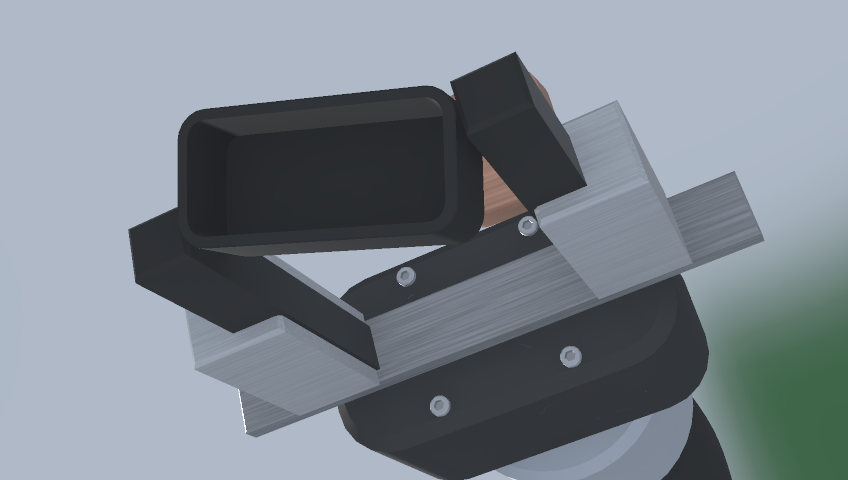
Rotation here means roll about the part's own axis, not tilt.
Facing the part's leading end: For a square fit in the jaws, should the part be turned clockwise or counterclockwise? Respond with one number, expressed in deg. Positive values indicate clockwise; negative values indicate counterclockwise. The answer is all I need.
-19

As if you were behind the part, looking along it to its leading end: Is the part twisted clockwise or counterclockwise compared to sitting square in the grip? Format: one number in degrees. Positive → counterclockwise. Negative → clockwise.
+19

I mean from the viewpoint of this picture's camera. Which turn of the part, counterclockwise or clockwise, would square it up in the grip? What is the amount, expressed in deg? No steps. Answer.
Counterclockwise, 19°

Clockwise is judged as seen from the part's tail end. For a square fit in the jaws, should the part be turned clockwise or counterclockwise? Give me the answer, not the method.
Clockwise

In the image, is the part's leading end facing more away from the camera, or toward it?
Toward
